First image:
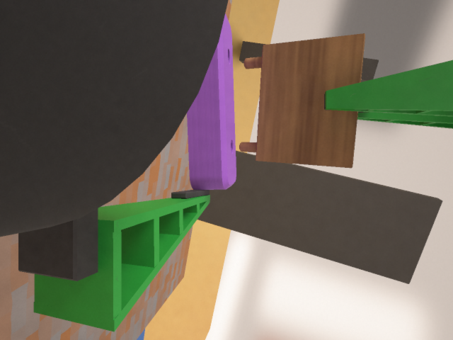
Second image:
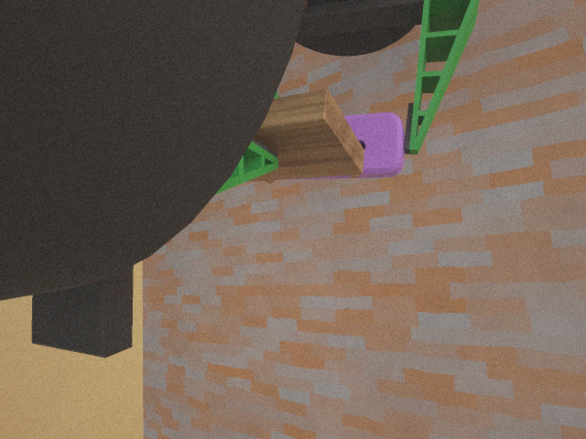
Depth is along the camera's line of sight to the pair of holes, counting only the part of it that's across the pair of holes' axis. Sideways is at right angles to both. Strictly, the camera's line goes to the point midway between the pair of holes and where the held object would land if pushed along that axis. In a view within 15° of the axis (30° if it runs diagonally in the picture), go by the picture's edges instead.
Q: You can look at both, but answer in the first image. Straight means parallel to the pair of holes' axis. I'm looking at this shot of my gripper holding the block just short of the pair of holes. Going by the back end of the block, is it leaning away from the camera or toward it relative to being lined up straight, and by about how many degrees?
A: Toward the camera, 15°
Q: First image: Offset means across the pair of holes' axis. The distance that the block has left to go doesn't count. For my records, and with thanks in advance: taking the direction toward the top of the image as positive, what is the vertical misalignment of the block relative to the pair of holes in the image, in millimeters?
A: -2.2 mm
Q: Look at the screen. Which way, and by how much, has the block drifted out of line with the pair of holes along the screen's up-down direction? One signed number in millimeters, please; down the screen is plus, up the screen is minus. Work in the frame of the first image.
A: +2.2 mm
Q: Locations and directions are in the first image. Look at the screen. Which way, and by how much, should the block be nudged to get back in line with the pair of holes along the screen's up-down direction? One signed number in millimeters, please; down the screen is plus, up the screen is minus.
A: -2.2 mm
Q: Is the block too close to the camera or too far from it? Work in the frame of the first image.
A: Too far
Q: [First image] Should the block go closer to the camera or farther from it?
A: Closer
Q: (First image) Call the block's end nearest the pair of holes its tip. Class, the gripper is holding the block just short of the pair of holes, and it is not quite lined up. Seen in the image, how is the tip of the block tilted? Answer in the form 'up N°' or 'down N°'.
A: up 3°
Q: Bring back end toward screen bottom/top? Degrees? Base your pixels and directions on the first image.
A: Toward screen top, 3°
